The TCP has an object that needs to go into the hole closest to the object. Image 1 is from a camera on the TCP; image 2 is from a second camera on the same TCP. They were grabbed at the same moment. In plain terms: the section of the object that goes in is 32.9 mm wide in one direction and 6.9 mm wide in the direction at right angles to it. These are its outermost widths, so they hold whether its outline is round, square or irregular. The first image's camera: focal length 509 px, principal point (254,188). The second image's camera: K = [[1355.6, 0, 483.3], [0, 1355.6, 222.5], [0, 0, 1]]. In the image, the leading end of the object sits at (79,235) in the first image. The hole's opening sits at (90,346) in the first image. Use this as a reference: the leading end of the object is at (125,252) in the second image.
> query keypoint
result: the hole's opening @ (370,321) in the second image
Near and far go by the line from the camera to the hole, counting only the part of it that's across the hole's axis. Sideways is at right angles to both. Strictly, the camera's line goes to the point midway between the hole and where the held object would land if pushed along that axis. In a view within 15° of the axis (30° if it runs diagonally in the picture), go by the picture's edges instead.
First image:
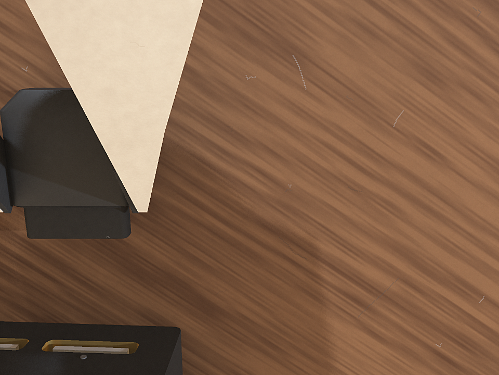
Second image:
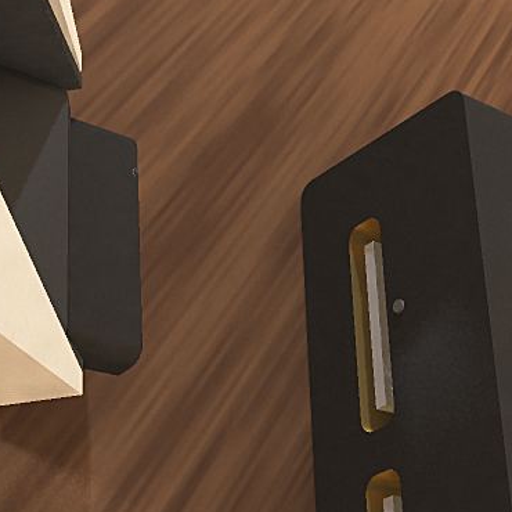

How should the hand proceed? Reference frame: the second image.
Roll the object 3° clockwise, as seen from its back end. Then slide it straight in.
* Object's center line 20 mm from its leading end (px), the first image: (73,175)
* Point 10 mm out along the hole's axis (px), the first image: (87,321)
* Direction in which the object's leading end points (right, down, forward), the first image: [0.00, 0.96, 0.27]
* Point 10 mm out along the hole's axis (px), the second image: (317,307)
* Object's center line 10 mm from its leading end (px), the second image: (54,233)
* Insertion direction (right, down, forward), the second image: [0.70, 0.26, 0.67]
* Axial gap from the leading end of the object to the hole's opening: 41.3 mm
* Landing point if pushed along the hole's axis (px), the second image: (370,321)
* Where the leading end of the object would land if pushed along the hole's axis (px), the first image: (90,346)
